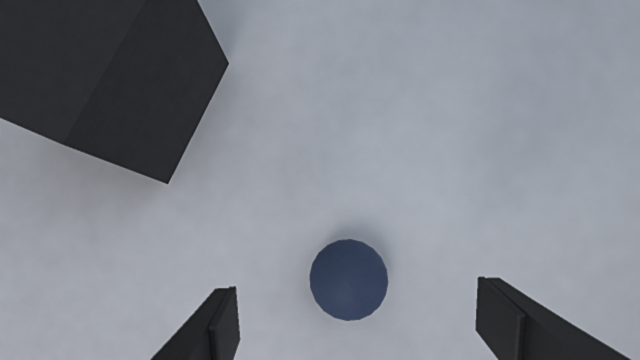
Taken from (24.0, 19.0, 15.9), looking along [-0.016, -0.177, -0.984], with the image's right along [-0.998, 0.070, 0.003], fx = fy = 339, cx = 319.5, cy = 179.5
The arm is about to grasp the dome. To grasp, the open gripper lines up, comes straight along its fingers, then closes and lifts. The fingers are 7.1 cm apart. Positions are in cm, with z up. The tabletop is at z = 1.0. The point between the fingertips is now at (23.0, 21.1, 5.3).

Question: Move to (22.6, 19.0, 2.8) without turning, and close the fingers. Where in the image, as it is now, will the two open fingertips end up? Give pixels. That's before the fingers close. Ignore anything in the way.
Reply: (263, 241) and (448, 234)

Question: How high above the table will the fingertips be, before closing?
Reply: 1.8 cm

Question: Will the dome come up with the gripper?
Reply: No.

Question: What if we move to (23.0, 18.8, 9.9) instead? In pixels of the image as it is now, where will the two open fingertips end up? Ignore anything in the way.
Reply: (175, 230) and (572, 215)
